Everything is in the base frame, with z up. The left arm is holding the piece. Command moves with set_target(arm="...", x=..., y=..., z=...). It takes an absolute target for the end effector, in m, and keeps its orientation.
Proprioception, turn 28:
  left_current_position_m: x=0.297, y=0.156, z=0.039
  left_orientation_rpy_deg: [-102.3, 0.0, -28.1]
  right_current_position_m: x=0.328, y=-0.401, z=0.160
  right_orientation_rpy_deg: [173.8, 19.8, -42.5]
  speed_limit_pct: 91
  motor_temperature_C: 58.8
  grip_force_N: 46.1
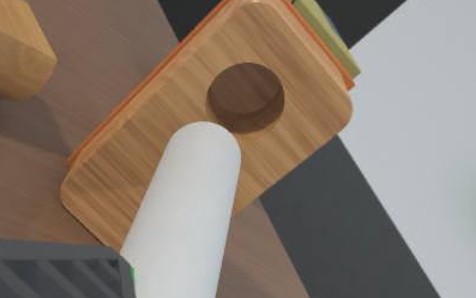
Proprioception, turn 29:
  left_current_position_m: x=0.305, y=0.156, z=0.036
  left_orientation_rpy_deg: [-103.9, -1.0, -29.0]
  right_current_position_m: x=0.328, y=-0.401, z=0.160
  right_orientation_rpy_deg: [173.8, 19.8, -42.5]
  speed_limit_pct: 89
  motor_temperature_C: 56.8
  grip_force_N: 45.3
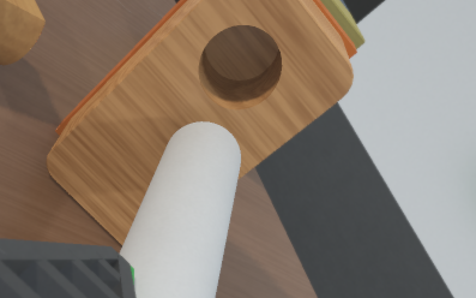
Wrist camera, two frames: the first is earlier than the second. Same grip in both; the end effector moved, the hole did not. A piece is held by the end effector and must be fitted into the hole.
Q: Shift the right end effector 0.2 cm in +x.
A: set_target(arm="right", x=0.330, y=-0.401, z=0.160)
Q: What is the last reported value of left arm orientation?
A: [-103.9, -1.0, -29.0]
